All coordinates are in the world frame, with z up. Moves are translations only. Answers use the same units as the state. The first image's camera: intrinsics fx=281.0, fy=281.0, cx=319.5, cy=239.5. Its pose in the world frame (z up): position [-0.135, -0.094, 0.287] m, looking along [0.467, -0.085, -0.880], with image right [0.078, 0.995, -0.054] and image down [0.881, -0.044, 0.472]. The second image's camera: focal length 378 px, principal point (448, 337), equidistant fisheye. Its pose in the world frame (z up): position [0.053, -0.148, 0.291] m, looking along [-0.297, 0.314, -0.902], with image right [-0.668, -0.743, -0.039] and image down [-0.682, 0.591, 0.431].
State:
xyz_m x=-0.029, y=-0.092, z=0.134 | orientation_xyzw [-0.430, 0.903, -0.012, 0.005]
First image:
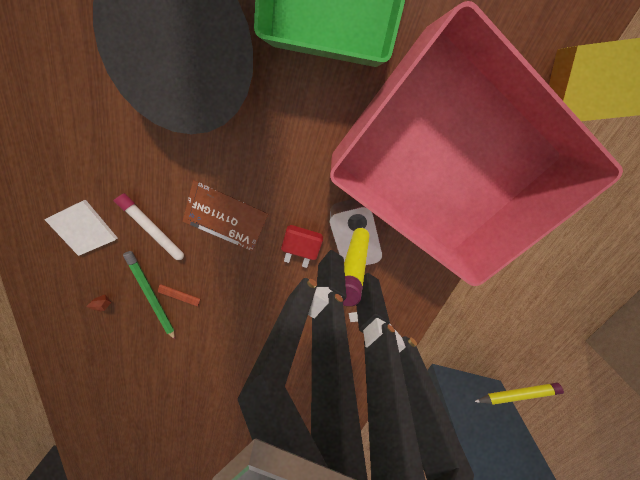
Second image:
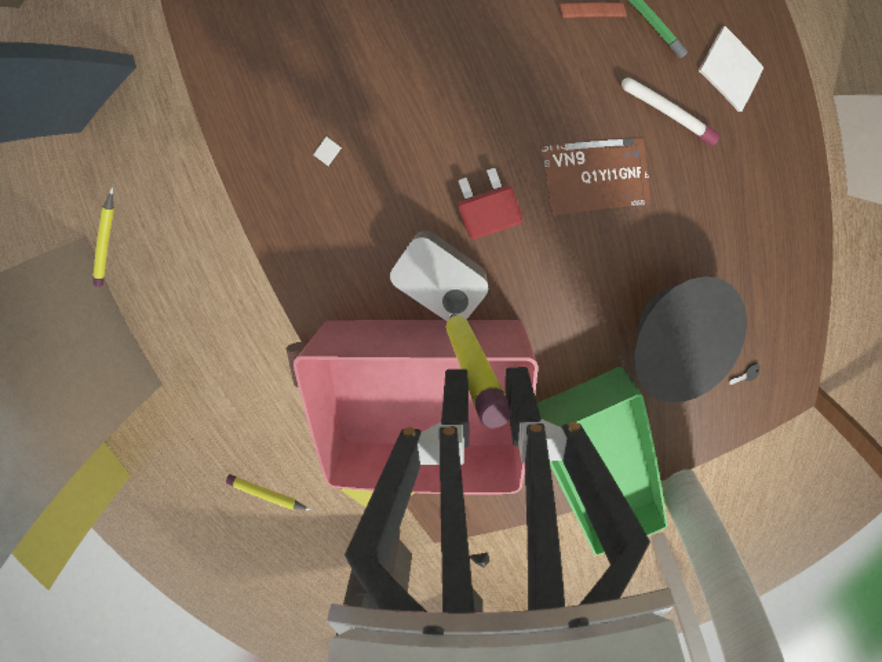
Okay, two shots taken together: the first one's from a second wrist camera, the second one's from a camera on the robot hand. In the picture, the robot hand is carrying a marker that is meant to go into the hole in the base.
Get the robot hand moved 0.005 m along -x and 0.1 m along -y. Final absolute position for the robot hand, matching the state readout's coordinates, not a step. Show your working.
Now at x=-0.029, y=-0.092, z=0.134
Move by x=-0.005, y=-0.100, z=0.000
x: -0.029 - 0.005 = -0.034
y: -0.092 - 0.100 = -0.192
z: 0.134 + 0.000 = 0.134
Final answer: x=-0.034, y=-0.192, z=0.134
